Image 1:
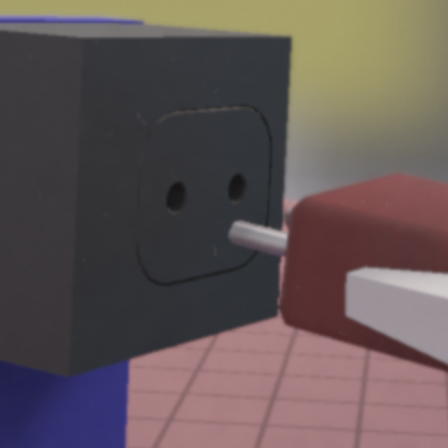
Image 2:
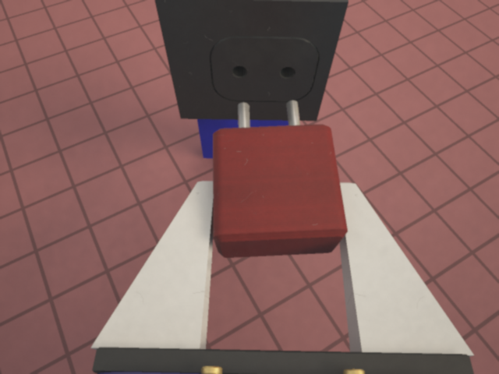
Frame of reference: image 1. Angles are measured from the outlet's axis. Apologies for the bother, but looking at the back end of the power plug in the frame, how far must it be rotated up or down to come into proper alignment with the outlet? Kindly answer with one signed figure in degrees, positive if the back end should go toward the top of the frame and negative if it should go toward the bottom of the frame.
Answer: +4°
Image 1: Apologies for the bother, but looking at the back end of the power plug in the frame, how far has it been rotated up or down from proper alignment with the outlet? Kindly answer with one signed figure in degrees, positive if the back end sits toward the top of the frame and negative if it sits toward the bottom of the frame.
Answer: -4°
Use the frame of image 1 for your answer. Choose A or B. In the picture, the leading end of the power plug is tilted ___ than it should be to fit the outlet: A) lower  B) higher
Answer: B
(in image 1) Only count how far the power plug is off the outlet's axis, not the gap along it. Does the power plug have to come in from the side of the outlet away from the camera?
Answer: Yes
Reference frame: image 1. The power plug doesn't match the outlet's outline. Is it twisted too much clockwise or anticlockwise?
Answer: anticlockwise
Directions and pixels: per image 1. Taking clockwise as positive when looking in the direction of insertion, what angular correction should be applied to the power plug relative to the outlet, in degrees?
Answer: 2°
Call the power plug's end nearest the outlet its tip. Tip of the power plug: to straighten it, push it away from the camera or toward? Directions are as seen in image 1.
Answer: Away
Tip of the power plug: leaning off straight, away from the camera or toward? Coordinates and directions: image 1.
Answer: Toward
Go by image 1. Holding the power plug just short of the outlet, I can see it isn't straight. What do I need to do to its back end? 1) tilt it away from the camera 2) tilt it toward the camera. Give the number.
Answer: 2
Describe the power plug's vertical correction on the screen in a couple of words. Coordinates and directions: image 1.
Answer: Move it up
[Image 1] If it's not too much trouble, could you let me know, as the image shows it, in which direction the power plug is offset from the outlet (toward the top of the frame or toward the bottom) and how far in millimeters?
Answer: Toward the bottom of the frame, 4.3 mm
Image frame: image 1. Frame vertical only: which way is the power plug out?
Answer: Toward the bottom
